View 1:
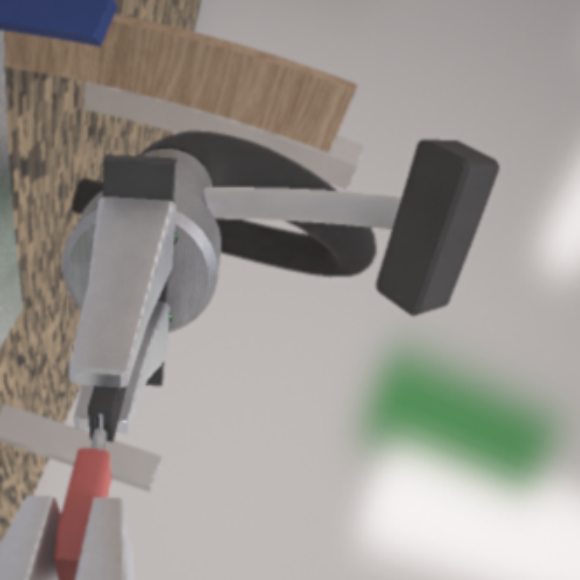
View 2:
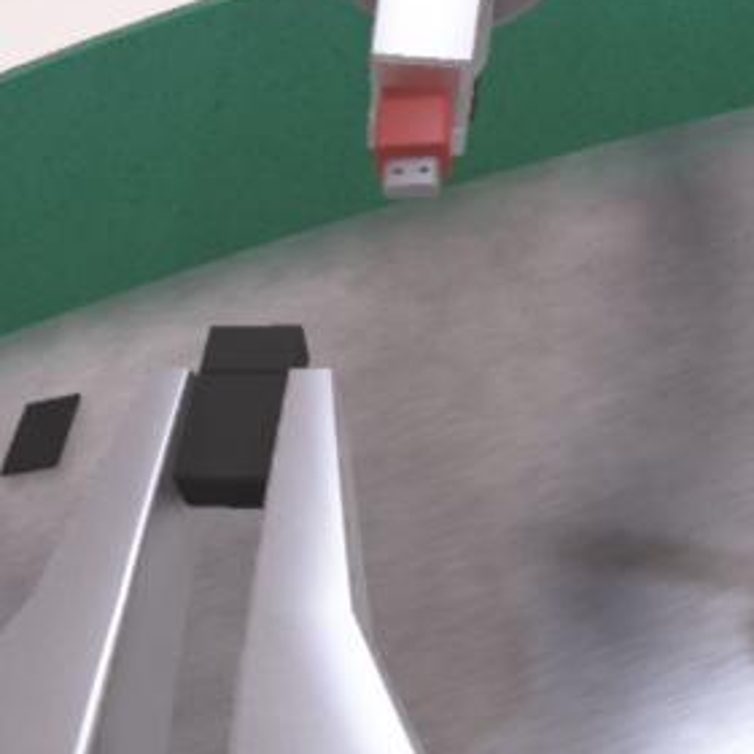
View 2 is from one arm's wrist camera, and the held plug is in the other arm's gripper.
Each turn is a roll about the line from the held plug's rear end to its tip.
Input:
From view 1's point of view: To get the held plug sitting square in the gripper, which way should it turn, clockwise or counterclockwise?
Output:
counterclockwise
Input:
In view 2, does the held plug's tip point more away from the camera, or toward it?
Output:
toward
